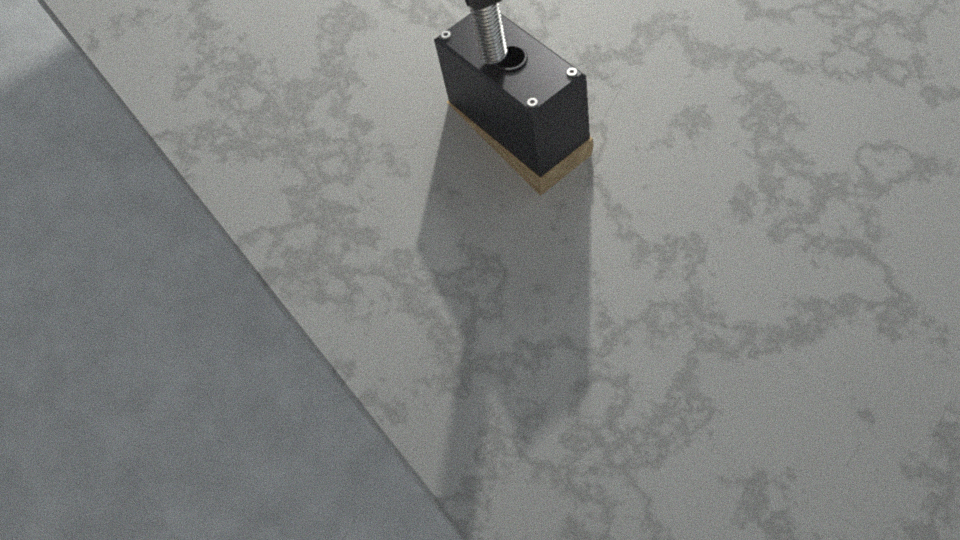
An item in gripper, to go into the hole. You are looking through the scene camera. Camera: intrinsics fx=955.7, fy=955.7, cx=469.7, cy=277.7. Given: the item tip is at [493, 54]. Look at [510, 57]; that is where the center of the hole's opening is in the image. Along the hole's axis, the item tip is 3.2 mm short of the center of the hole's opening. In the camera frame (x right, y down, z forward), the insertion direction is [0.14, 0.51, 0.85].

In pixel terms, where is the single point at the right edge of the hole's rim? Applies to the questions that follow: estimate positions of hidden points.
[524, 54]

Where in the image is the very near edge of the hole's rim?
[512, 67]

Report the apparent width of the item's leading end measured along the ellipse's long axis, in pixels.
26 px

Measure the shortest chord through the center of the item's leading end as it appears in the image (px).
18 px

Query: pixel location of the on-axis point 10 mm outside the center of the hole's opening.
[508, 44]

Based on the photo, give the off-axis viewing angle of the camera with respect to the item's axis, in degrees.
47 degrees

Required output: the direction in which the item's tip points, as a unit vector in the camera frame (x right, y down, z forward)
[0.16, 0.55, 0.82]

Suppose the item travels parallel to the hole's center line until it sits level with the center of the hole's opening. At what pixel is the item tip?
[493, 58]

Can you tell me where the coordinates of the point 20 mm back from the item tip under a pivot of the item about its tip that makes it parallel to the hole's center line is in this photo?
[488, 28]

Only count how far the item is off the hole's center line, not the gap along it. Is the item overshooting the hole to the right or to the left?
left

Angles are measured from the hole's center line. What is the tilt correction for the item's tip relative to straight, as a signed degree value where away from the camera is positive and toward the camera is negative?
+3°

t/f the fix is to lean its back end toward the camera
true
